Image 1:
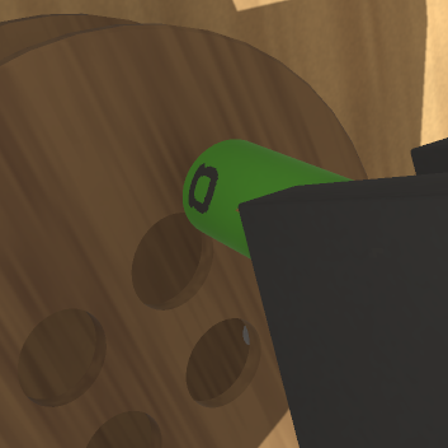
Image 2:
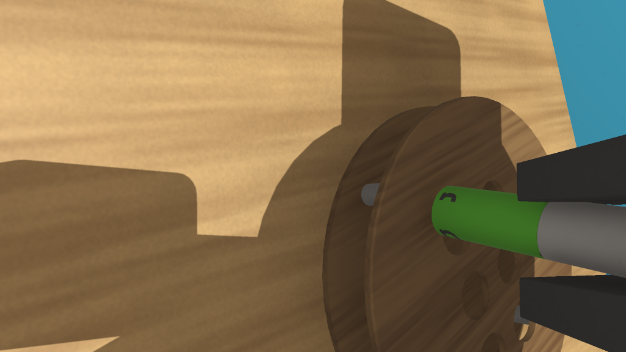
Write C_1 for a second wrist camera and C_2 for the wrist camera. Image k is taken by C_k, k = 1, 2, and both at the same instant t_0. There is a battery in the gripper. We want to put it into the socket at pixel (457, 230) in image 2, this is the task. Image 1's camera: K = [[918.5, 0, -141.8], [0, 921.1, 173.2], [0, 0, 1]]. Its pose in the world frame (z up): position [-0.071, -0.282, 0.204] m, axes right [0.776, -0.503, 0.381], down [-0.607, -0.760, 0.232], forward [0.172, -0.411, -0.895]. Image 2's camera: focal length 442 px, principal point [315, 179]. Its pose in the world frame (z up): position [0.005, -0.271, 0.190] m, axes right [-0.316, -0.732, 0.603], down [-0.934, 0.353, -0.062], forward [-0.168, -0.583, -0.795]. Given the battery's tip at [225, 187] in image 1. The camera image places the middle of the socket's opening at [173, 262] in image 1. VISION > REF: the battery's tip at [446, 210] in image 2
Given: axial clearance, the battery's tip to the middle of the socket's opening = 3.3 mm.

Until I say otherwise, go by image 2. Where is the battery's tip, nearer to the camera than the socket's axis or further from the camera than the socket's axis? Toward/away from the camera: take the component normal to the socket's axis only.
nearer
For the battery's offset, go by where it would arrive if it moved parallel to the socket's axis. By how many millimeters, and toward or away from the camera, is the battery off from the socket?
8 mm toward the camera.
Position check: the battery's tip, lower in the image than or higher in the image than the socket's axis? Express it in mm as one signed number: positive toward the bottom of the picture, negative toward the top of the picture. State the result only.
-4
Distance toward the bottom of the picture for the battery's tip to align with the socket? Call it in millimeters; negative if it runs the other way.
4
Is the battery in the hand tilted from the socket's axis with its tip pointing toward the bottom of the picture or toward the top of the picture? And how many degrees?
up, 9°
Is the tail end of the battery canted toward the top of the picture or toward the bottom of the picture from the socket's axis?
down
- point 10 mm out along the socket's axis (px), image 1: [242, 294]
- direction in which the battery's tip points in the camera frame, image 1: [-0.24, -0.27, 0.93]
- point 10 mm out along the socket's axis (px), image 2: [499, 232]
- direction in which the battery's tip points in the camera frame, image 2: [-0.59, -0.09, 0.80]
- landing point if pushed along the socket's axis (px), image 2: [433, 210]
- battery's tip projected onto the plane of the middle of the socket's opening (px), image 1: [202, 179]
